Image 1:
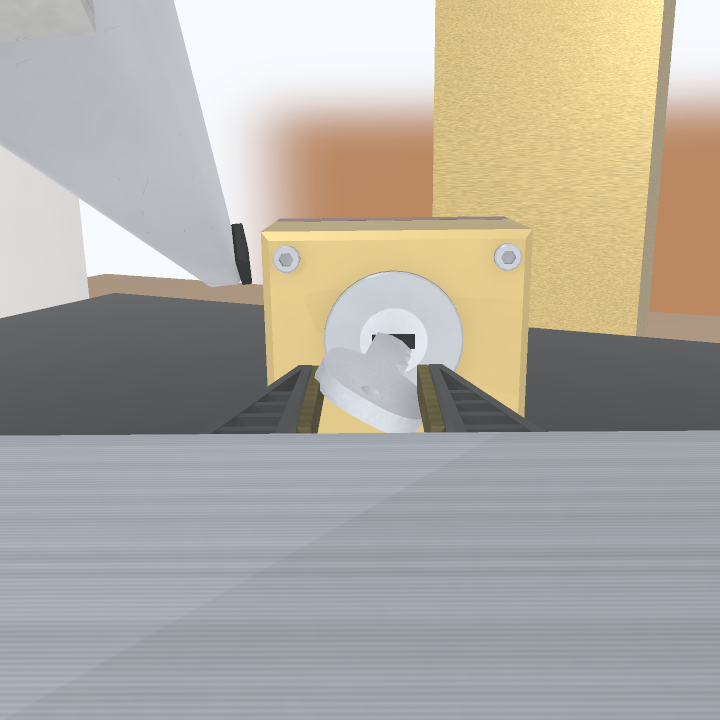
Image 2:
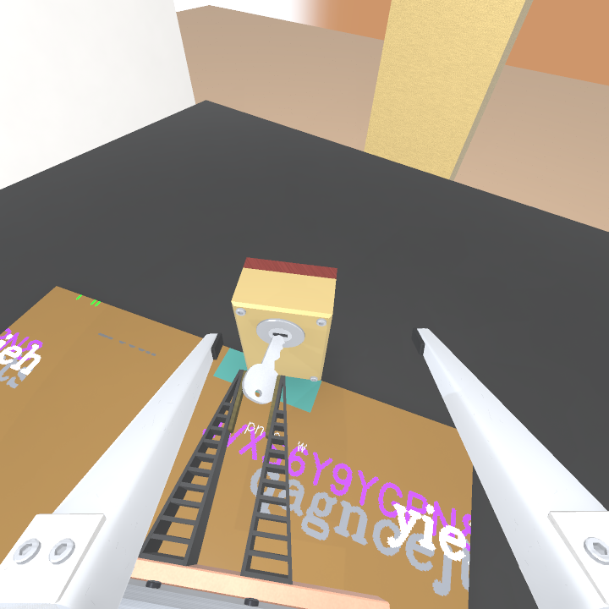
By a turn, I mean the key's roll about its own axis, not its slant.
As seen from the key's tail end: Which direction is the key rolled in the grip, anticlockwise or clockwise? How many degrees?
28° clockwise
